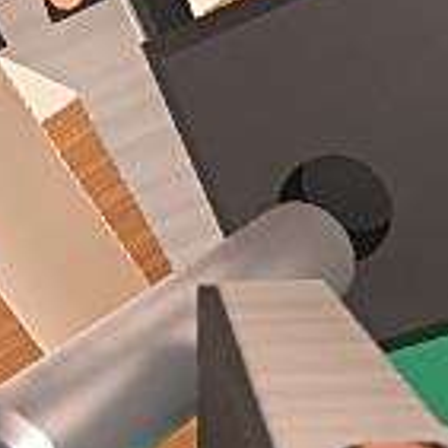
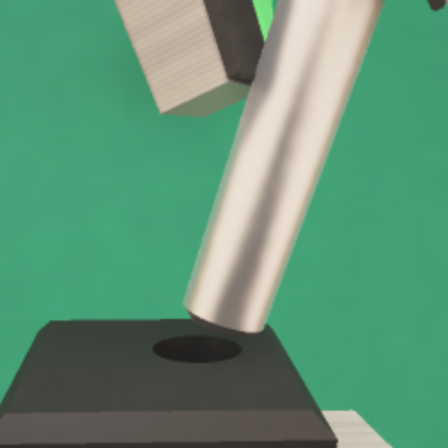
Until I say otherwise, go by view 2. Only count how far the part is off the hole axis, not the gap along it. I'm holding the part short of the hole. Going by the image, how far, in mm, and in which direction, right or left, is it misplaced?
3 mm, right
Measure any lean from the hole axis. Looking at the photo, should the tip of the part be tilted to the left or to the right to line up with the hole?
To the right.
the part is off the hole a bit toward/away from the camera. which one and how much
away, 3 mm
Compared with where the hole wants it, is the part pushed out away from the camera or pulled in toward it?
Pushed out
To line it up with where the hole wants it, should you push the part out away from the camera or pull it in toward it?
Pull in
